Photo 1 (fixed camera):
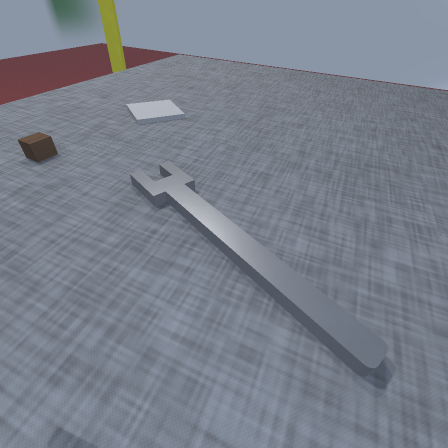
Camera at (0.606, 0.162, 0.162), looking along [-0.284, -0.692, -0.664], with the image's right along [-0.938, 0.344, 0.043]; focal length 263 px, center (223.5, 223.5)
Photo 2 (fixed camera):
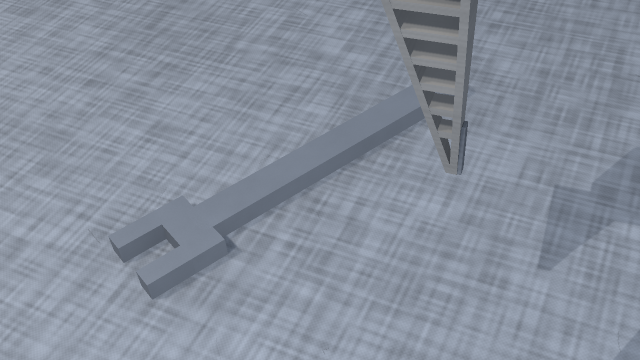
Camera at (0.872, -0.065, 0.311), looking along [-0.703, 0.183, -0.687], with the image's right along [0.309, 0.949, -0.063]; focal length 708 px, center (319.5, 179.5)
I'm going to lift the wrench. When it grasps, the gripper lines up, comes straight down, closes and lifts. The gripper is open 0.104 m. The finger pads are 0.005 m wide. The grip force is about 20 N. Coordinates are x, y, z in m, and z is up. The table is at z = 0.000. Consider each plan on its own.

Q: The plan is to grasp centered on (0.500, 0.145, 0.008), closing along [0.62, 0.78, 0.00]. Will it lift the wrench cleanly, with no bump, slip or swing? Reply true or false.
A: false

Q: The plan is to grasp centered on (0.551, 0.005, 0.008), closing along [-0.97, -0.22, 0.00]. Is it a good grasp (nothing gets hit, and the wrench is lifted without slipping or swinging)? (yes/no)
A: yes

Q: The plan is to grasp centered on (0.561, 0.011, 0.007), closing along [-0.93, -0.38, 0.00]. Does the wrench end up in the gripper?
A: Yes

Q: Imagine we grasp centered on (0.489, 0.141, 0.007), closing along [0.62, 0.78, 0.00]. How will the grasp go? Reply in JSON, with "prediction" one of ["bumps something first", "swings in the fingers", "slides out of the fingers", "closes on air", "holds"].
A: {"prediction": "closes on air"}

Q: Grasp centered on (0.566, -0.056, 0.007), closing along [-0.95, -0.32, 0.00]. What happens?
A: It swings in the fingers, since they grip too far from its center of mass.

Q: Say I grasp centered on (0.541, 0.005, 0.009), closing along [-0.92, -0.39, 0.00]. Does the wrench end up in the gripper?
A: Yes

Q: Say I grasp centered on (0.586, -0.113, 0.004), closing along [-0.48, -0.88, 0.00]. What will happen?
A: A finger catches its edge, and pushes it aside.

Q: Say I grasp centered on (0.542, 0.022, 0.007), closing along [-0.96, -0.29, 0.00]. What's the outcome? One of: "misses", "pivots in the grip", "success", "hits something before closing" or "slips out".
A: success

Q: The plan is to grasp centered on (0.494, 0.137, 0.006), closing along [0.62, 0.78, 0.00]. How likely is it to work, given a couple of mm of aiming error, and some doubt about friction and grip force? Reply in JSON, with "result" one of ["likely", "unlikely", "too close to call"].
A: {"result": "unlikely"}

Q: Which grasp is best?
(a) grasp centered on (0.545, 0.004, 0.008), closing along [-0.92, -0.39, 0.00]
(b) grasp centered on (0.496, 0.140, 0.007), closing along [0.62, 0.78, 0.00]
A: (a)
